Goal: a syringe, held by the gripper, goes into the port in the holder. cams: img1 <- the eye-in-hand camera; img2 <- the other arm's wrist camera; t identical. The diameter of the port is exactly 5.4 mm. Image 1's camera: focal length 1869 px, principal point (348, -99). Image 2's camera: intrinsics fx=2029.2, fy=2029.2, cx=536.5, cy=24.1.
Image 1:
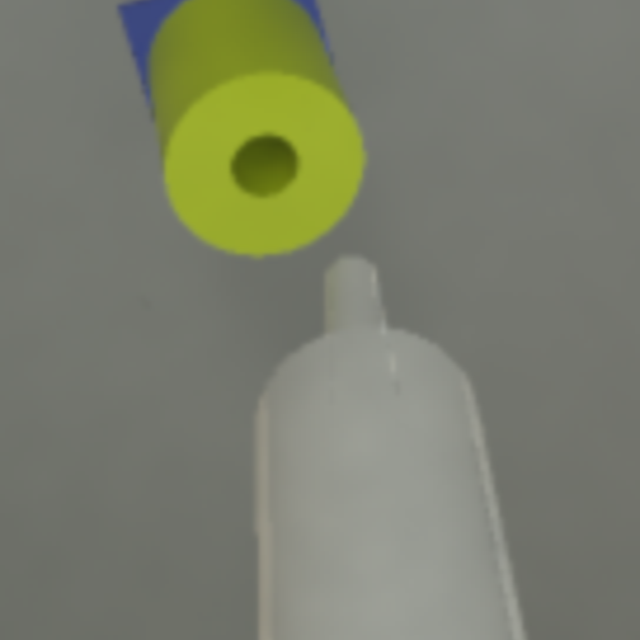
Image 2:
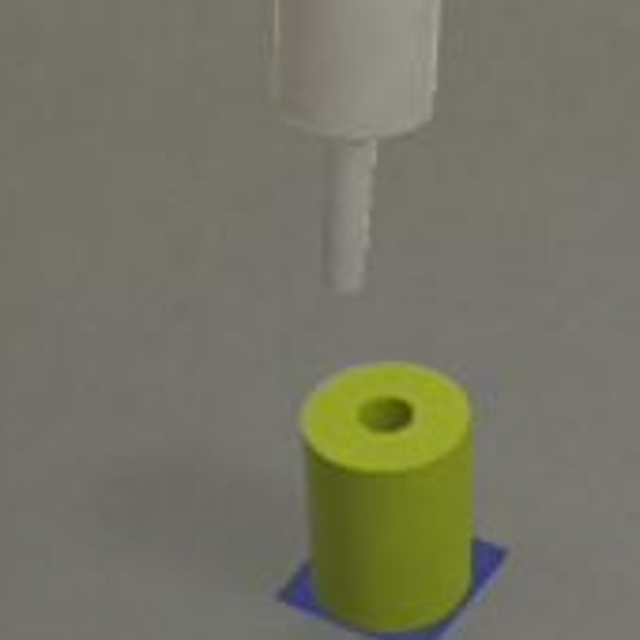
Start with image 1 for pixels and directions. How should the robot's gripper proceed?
Tilt the syringe's tail end 6° to the right, pivoting on its tip. Shift the syringe 3.7 mm to the left and 1.7 mm nearer to the camera. Then slide it straight in.
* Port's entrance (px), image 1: (265, 165)
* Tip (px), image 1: (351, 277)
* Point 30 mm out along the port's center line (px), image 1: (323, 373)
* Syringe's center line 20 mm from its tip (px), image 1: (369, 443)
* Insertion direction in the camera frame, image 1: [-0.17, -0.31, 0.94]
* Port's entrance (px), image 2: (385, 414)
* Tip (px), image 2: (343, 282)
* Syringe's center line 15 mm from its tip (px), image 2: (351, 132)
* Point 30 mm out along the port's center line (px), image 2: (376, 144)
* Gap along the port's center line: 17.1 mm
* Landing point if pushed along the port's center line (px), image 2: (349, 431)
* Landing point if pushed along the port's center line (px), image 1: (315, 170)
